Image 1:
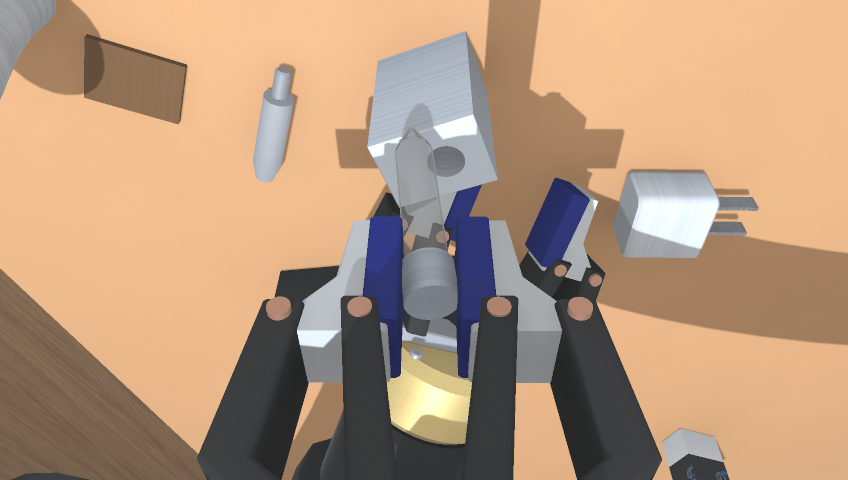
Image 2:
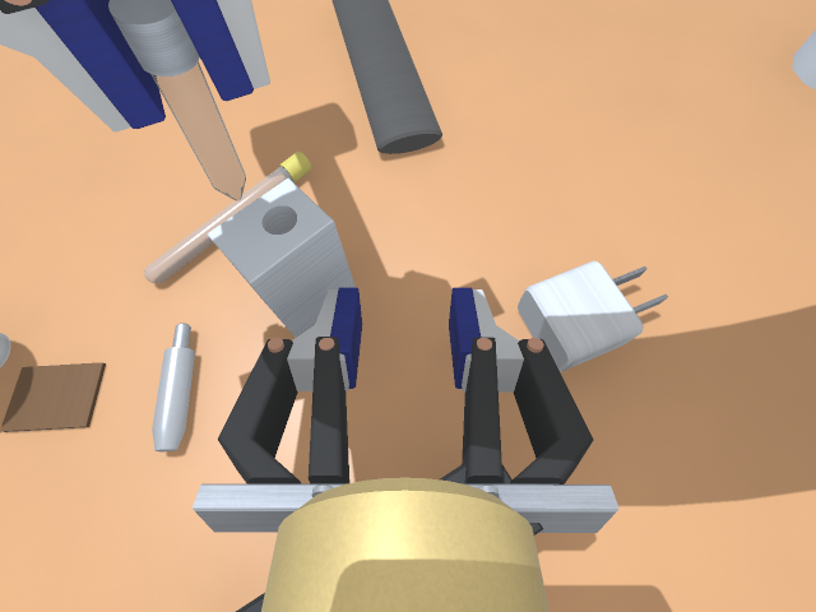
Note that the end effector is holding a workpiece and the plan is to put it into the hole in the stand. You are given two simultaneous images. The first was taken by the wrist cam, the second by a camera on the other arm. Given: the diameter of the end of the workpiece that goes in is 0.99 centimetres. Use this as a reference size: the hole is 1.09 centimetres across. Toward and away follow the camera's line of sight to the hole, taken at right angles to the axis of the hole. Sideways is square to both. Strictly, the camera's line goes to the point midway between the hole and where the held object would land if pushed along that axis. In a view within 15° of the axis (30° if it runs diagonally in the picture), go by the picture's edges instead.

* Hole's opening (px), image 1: (446, 161)
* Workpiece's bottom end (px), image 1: (411, 131)
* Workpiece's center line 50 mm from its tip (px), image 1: (428, 274)
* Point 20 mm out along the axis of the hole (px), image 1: (447, 207)
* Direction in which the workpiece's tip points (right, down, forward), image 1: [-0.09, -0.73, 0.68]
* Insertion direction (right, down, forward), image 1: [0.00, -0.68, 0.73]
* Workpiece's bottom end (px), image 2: (237, 197)
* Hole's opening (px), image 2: (279, 220)
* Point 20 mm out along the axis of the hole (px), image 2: (256, 175)
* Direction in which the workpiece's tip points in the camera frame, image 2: [-0.08, 0.39, 0.92]
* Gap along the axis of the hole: 2.2 mm
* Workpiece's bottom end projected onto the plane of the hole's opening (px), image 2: (240, 202)
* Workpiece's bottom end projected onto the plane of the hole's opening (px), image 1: (411, 126)

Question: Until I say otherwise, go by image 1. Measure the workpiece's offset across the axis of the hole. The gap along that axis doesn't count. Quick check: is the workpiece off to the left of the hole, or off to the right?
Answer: It's off to the left.

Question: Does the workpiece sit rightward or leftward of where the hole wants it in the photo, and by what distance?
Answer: Leftward, 9.6 mm

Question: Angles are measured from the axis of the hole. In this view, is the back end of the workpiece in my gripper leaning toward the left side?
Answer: No

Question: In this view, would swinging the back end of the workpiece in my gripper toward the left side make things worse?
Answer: No

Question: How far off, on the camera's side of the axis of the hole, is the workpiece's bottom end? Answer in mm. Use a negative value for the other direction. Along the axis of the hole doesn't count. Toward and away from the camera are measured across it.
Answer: 11.8

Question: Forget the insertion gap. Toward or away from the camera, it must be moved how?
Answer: Away from the camera

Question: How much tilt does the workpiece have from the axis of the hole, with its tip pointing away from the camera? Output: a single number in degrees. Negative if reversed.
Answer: -4

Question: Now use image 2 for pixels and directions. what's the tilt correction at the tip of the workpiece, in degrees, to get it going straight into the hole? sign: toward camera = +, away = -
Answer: +5°

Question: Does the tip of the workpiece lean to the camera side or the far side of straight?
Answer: It leans to the far side, by 5°.
